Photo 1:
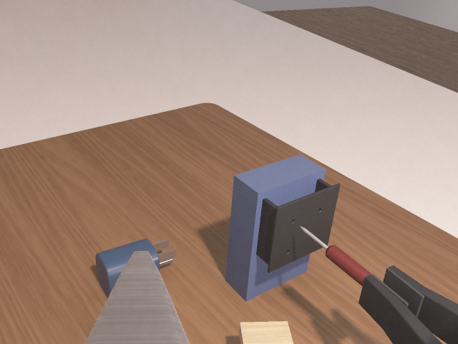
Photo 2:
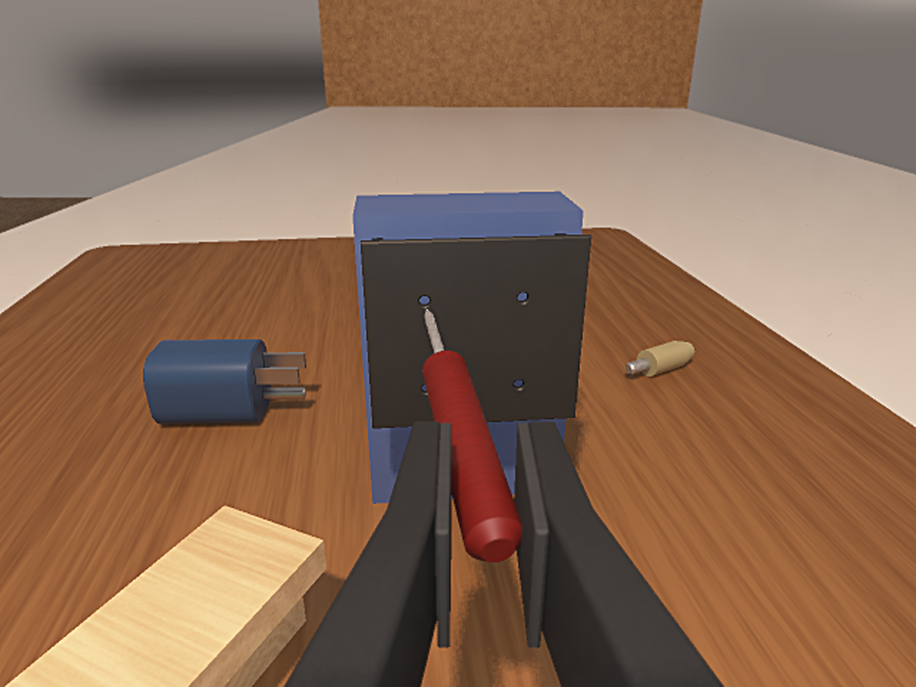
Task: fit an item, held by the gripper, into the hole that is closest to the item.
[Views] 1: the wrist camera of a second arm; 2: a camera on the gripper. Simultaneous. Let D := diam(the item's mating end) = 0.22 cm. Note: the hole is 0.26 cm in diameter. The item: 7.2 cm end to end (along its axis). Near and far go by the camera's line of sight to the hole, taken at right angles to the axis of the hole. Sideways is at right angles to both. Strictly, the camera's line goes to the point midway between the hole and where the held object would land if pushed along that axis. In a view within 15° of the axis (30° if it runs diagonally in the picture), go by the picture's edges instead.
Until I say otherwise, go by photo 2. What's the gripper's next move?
Swing the item's back end 4° left and 7° closer to the camera, pivoting on its tip. Then push it straight in.
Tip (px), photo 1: x=299, y=226
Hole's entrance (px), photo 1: x=292, y=221
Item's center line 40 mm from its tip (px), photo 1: x=350, y=266
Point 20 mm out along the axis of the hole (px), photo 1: x=315, y=238
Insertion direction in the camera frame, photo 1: [-0.58, -0.43, 0.69]
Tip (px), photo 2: x=426, y=309
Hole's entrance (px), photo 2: x=424, y=301
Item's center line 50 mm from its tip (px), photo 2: x=468, y=449
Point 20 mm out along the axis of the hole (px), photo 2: x=429, y=334
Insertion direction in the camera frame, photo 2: [-0.10, -0.42, 0.90]
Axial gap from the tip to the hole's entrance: 6.3 mm
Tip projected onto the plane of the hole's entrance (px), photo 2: x=425, y=300
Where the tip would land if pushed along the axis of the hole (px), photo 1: x=292, y=221
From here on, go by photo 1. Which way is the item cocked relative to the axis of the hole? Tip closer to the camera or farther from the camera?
Closer
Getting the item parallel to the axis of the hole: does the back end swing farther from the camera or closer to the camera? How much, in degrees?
Closer, 8°
